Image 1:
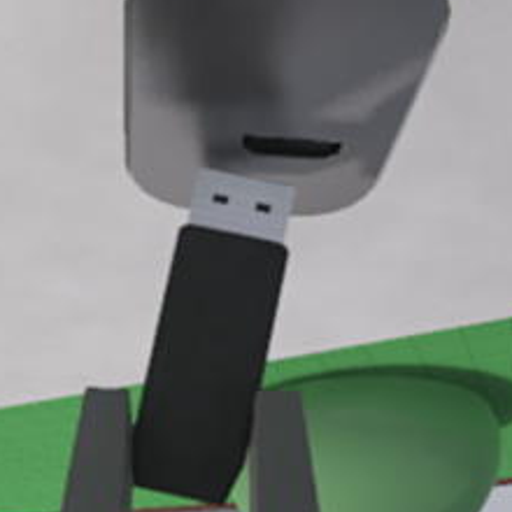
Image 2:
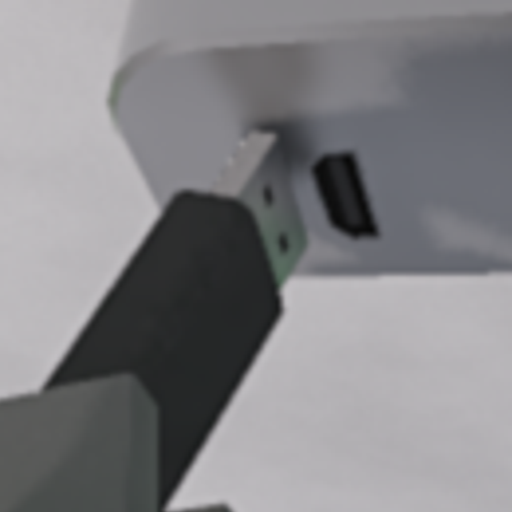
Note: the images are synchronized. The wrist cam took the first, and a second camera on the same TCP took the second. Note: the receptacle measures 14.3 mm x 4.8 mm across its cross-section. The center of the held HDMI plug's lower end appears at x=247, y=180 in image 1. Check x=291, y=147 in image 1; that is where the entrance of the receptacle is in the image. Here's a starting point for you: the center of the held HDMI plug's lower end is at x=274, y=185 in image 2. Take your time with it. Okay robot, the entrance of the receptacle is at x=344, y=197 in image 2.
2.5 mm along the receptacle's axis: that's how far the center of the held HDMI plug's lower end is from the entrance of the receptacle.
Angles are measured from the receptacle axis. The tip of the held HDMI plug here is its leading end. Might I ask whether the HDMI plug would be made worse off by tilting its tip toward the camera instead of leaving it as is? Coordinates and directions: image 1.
Yes

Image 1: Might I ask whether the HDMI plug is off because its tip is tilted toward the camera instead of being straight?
Yes

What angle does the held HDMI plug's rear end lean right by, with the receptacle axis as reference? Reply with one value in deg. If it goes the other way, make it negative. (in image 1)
-12

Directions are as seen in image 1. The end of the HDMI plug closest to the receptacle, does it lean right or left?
It leans right.

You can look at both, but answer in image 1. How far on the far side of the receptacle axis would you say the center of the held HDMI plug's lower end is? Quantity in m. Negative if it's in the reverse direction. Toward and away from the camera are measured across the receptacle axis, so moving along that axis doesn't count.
+0.0046

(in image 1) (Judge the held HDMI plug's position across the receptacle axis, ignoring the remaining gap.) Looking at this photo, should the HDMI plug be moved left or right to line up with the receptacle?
It should be moved right.

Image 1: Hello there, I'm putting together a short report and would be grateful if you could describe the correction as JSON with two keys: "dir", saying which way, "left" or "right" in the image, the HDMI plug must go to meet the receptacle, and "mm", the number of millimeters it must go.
{"dir": "right", "mm": 6.3}
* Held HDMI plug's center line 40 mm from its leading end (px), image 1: x=188, y=451
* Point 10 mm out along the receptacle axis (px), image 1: x=292, y=207
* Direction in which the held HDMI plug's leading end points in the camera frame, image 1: [0.21, -0.97, 0.10]
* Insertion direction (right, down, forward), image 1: [0.02, -0.93, 0.37]
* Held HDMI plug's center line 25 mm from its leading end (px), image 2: x=149, y=381
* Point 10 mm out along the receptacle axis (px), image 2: x=333, y=283
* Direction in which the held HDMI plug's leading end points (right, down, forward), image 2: [0.48, -0.73, 0.48]
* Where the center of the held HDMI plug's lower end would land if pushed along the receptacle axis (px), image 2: x=277, y=164
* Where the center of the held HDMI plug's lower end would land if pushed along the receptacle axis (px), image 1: x=247, y=165

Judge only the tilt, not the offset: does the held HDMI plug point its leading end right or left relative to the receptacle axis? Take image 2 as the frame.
Right

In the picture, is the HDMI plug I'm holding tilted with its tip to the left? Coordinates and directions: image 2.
No
